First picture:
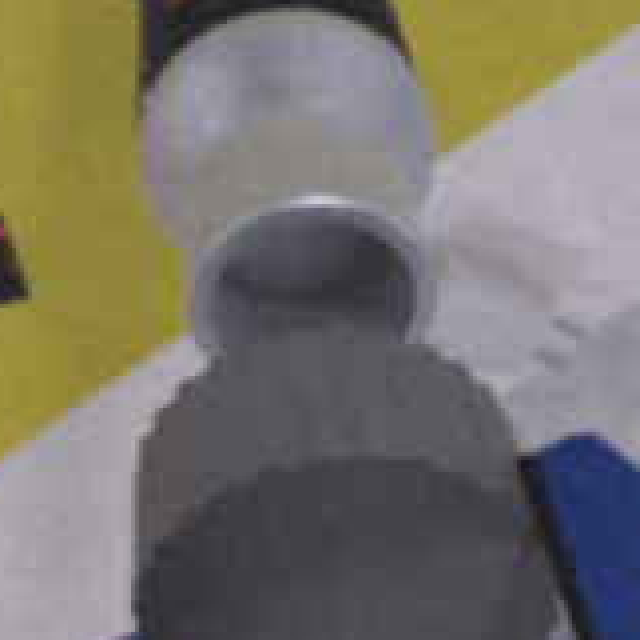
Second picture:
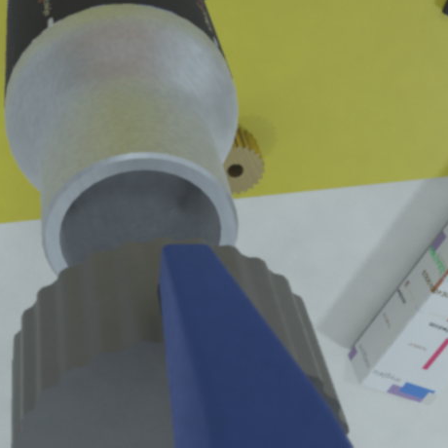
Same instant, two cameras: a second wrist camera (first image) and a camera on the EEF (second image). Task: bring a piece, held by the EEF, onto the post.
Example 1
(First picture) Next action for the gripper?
Move the piece 1 mm right and 1 mm to the near side. Then slide it straight on.
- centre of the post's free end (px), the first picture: [312, 307]
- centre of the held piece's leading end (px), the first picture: [325, 479]
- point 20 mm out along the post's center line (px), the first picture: [337, 451]
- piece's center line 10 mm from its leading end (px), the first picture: [340, 574]
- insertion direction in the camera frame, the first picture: [0.00, -0.49, 0.87]
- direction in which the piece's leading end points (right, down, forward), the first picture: [0.00, -0.49, 0.87]
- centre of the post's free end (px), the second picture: [140, 236]
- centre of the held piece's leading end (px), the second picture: [161, 356]
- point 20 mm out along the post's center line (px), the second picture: [158, 351]
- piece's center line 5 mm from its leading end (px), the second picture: [167, 391]
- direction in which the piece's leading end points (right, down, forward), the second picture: [0.00, -0.49, 0.87]
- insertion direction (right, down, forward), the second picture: [0.00, -0.49, 0.87]
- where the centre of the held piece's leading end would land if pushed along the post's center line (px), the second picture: [140, 226]
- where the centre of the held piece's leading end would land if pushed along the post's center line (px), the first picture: [299, 314]

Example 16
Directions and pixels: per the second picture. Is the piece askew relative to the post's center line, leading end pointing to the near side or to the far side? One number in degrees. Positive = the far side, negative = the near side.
0
